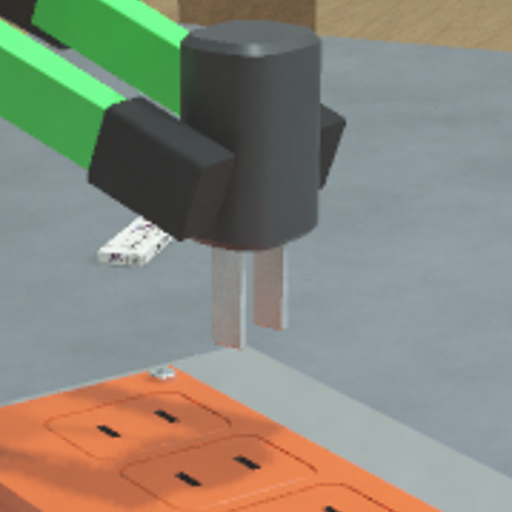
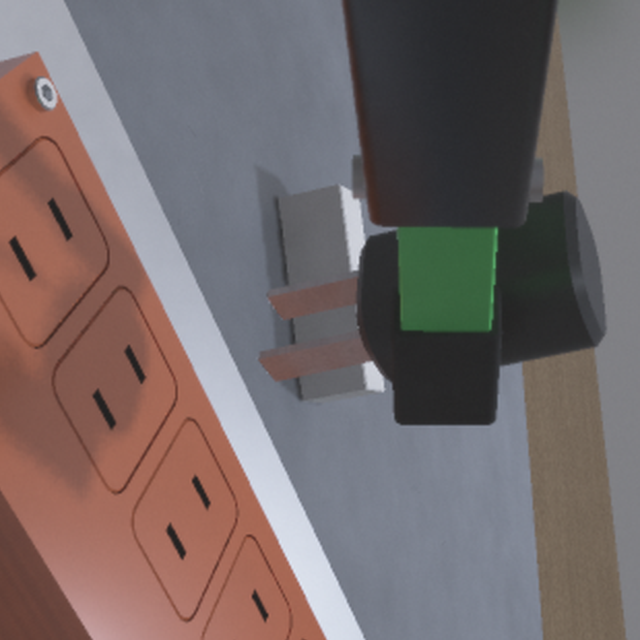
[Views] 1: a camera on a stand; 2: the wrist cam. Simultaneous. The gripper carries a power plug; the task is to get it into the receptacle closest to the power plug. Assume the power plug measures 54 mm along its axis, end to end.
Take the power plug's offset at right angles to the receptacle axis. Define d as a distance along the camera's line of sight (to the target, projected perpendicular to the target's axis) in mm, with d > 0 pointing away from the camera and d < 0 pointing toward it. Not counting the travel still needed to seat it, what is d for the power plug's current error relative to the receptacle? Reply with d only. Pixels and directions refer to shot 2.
6.5

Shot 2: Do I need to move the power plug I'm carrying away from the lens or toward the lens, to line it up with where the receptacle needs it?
I need to move it toward the lens.

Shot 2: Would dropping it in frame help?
Yes

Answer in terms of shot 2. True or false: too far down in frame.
False

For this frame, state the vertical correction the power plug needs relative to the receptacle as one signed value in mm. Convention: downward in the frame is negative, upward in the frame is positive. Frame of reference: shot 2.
-3.3 mm

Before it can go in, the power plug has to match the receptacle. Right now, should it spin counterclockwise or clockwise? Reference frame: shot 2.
clockwise

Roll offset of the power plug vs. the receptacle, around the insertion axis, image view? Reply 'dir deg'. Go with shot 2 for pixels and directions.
ccw 20.7
